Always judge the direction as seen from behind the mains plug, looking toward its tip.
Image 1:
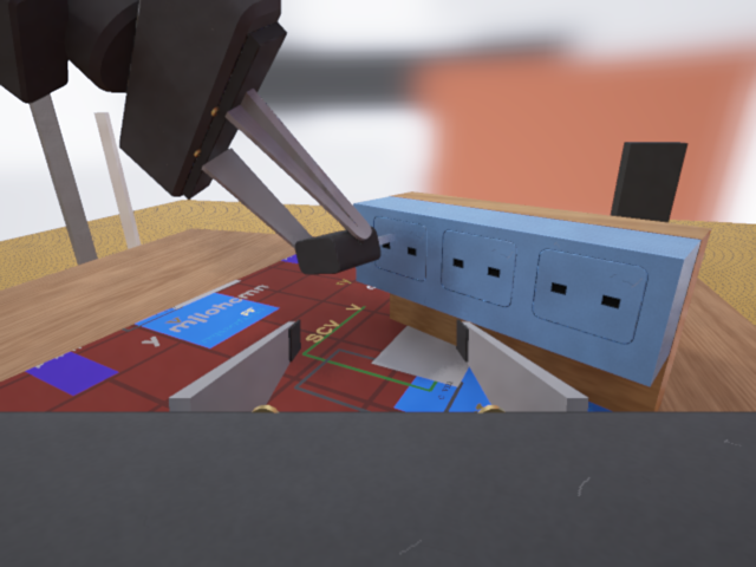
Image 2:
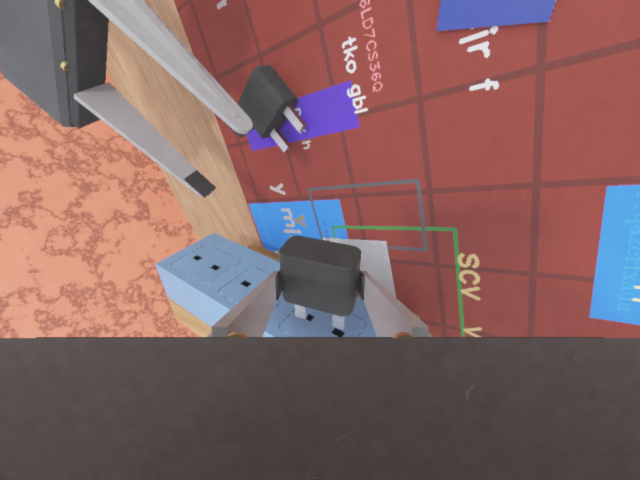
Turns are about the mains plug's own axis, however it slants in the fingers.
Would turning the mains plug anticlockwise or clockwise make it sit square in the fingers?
Anticlockwise
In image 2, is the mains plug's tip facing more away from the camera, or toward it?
Away
